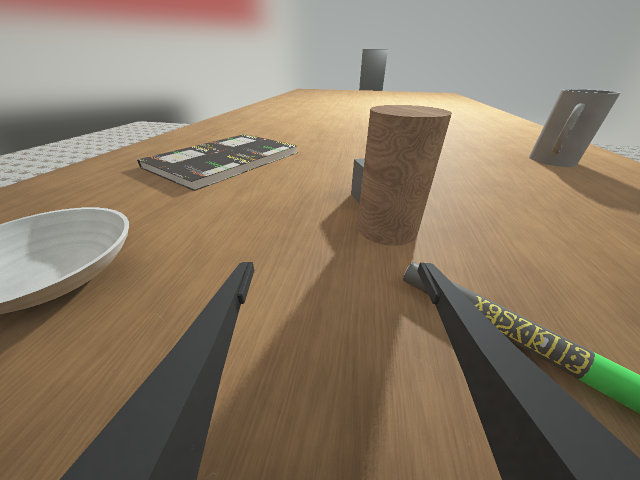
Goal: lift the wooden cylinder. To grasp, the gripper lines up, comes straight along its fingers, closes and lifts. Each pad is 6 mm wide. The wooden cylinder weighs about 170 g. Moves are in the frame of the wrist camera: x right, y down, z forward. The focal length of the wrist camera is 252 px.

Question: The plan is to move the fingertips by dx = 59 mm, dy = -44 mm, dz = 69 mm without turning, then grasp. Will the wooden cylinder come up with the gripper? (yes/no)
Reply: no
